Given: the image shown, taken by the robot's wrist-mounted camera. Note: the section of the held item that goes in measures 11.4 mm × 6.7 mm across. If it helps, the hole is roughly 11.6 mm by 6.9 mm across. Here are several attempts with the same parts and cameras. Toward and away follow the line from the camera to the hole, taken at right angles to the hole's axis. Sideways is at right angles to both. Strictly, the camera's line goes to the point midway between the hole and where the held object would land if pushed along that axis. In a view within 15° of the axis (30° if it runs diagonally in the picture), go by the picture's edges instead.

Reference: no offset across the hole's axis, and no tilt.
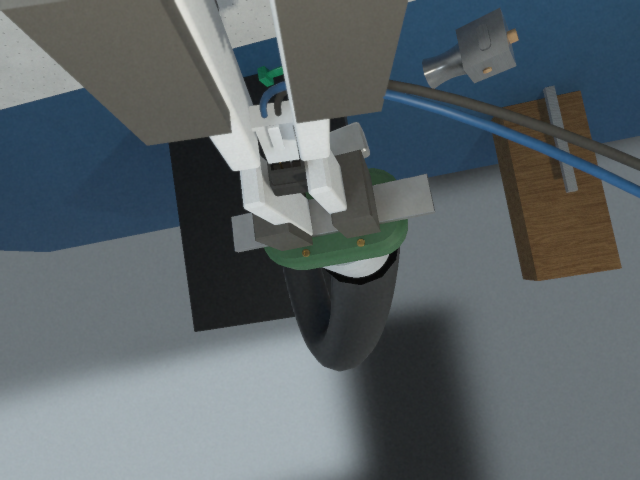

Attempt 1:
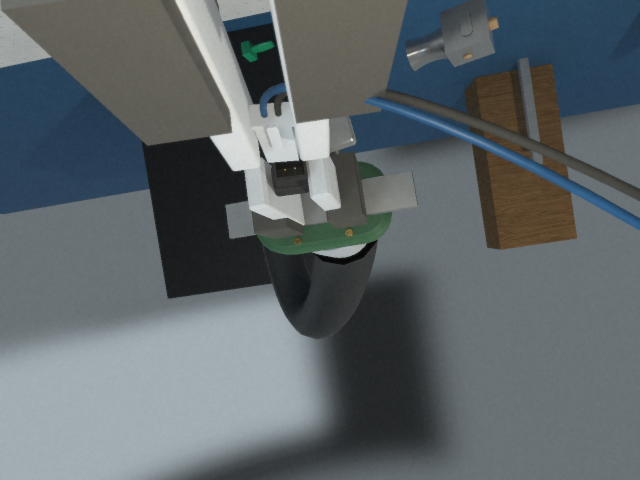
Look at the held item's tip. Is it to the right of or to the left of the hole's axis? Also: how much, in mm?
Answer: Left, 1.9 mm
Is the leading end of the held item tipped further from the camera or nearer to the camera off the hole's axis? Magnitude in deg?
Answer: Nearer, 6°
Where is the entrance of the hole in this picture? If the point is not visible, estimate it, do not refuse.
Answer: x=289, y=167

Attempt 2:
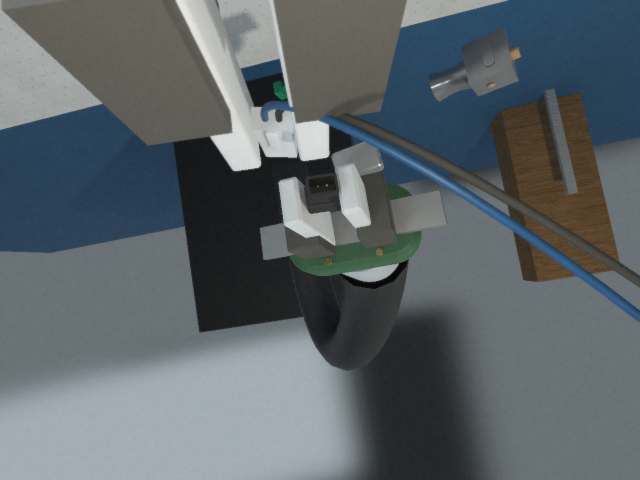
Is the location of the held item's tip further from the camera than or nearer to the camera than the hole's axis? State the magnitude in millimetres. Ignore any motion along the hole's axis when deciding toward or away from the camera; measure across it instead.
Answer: Further, 5.9 mm
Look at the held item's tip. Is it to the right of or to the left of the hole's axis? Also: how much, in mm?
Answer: Left, 13.3 mm
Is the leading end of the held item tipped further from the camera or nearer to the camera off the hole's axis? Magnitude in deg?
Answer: Further, 7°
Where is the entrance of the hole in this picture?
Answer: x=322, y=184

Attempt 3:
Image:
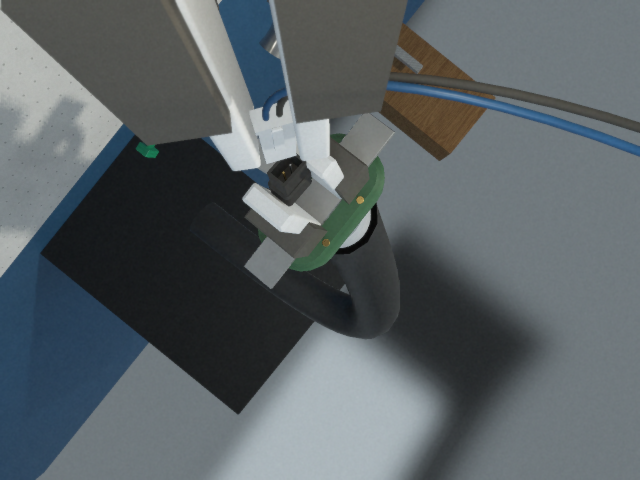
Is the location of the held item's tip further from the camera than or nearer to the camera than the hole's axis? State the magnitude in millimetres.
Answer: Further, 1.8 mm
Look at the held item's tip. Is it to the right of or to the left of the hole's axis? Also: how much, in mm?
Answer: Left, 1.3 mm
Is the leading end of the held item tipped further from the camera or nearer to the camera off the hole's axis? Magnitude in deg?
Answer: Further, 3°
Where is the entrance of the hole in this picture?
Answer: x=286, y=167

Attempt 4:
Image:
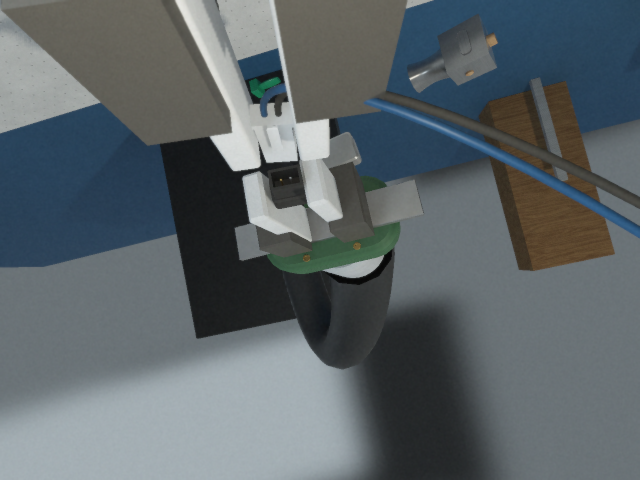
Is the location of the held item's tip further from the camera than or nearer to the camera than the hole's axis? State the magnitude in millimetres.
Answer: Further, 0.2 mm
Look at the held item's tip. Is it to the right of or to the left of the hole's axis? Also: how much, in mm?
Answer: Right, 1.6 mm
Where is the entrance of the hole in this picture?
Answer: x=285, y=177

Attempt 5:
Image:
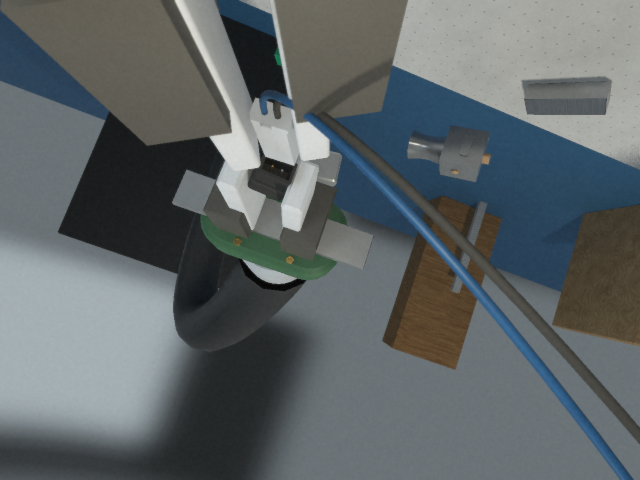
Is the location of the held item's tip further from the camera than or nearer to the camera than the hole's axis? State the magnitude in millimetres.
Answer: Further, 1.2 mm
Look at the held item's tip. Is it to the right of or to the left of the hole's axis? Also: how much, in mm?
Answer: Left, 1.2 mm
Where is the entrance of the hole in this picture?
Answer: x=278, y=167

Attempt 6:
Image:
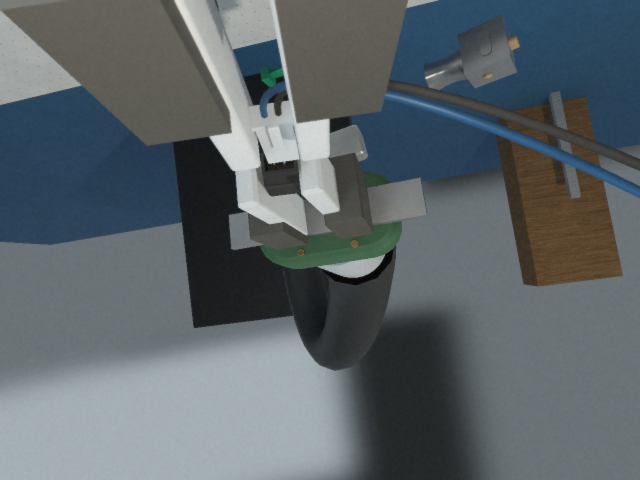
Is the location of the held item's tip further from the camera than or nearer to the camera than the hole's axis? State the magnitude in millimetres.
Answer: Nearer, 2.2 mm
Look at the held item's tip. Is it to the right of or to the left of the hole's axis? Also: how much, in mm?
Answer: Right, 2.5 mm
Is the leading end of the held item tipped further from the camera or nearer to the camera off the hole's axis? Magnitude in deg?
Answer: 0°
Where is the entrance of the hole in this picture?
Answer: x=278, y=161

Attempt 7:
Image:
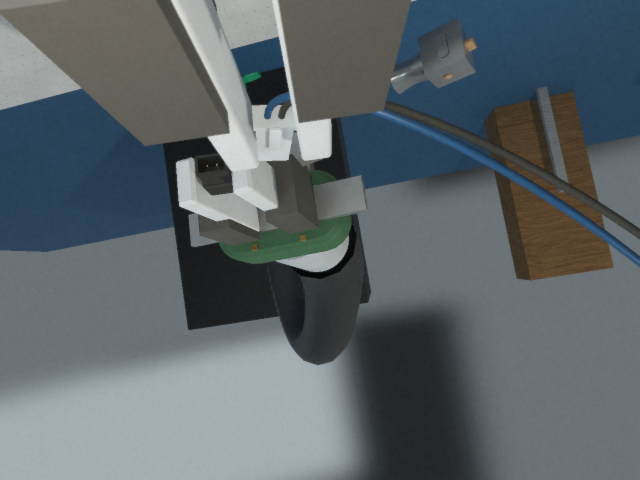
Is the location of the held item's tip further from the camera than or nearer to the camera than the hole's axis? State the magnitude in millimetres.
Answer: Nearer, 22.0 mm
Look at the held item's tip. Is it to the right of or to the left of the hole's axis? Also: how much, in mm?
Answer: Right, 23.5 mm
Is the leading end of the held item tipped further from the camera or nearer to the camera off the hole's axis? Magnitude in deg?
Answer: Further, 7°
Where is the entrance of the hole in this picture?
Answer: x=210, y=163
